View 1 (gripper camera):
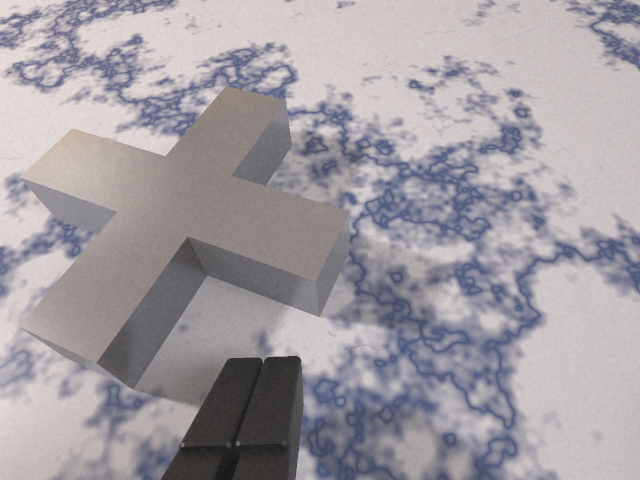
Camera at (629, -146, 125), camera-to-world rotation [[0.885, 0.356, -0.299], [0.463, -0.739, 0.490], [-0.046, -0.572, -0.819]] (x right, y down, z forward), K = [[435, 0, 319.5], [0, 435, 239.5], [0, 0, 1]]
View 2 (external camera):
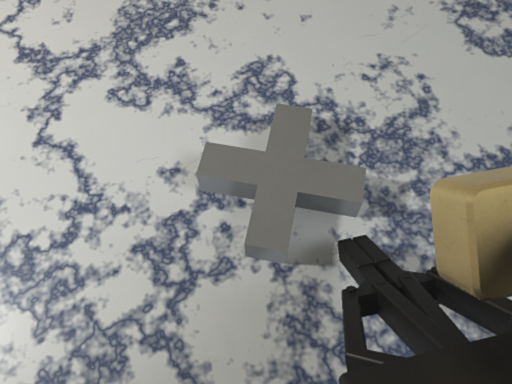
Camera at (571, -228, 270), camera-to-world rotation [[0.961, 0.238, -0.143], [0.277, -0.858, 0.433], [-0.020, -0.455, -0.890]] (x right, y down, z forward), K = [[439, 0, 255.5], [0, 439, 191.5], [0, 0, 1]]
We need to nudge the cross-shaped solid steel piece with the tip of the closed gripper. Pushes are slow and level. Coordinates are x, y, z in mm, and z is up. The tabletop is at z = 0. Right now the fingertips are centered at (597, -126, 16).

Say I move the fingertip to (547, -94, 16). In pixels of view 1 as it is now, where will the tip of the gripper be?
(182, 222)

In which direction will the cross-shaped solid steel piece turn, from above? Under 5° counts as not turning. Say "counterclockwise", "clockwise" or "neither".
neither
